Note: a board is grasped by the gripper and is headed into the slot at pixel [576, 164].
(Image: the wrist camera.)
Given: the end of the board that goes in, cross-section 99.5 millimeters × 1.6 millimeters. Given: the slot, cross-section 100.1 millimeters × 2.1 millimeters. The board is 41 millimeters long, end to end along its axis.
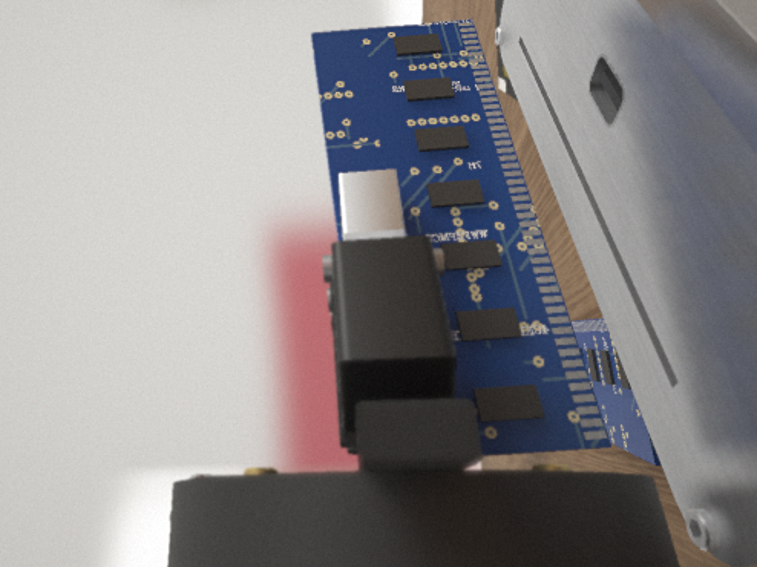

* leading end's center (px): (527, 191)
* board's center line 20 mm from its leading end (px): (431, 199)
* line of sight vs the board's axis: 66°
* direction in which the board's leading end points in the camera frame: [1.00, -0.08, -0.02]
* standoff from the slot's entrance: 11.6 mm
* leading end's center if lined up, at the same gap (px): (519, 166)
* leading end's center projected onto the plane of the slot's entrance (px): (586, 189)

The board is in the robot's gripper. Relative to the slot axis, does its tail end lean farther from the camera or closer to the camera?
closer

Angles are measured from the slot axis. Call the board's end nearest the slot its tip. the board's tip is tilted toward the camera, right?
no

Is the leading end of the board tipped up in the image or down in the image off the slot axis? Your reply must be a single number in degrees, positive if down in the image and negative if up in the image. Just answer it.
-2

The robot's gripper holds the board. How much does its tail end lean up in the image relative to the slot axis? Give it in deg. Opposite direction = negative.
-2

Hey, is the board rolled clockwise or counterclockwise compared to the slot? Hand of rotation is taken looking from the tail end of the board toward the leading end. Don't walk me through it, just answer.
clockwise

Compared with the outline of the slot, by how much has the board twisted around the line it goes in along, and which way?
Clockwise, 14°.

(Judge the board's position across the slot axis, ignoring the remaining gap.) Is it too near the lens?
Yes

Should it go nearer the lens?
No

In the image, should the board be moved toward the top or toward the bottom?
Top

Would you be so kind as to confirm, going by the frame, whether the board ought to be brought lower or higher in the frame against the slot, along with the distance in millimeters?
Higher, 5.4 mm
